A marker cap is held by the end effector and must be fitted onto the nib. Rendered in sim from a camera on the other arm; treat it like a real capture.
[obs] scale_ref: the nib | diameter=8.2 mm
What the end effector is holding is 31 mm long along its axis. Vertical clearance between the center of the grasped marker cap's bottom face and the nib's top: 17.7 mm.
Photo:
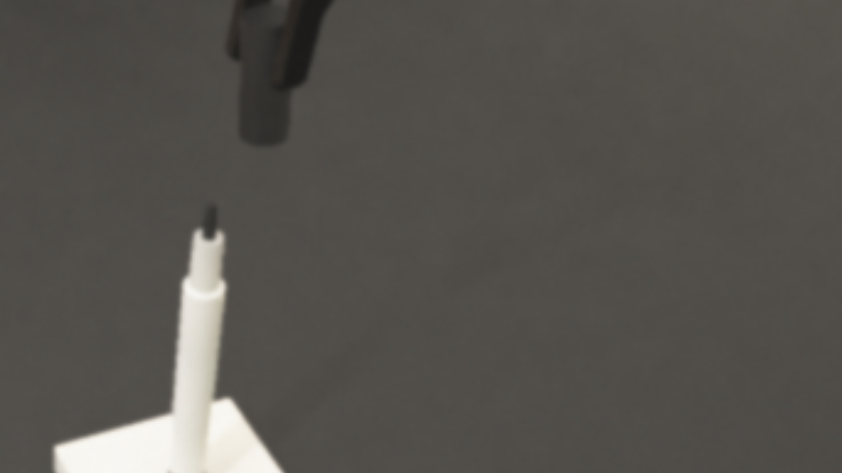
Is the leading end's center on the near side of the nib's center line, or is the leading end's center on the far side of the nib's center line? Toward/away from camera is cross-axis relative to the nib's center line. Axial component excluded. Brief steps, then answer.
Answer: Leading end at [264, 134], nib at [212, 203]
Gap along the axis ≈ 17.7 mm
Pushed straight on, it lands at [256, 195]
Its miss has a component of 12.5 px to the far side
Scale that way ≈ 2.22 px/mm
Offset = 12.5 / 2.22 = 5.6 mm
Answer: Far side
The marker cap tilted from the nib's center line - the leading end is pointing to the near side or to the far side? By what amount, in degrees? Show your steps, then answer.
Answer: Leading end at [264, 134]
30 mm back along its center line: [267, 19]
If it were straight, that would be at [278, 20]
The difference has a component of 0.2 px to the far side
At about 1.92 px/mm, that's 0.2 / 1.92 = 0.1 mm
Its top leans asin(0.1 / 30) = 0° that way
Answer: 0°
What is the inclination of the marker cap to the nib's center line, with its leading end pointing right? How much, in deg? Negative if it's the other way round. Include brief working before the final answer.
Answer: Leading end at [264, 134]
30 mm back along its center line: [267, 19]
If it were straight, that would be at [278, 20]
The difference has a component of 10.7 px left
At about 4.43 px/mm, that's 10.7 / 4.43 = 2.4 mm
Its top leans asin(2.4 / 30) = 5° that way, so its leading end points right
Answer: 5
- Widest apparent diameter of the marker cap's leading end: 50 px
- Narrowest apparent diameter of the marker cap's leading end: 25 px
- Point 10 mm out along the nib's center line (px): [215, 169]
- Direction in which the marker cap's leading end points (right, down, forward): [0.05, 0.80, 0.60]
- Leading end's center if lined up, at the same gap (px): [217, 142]
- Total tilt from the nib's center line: 5°
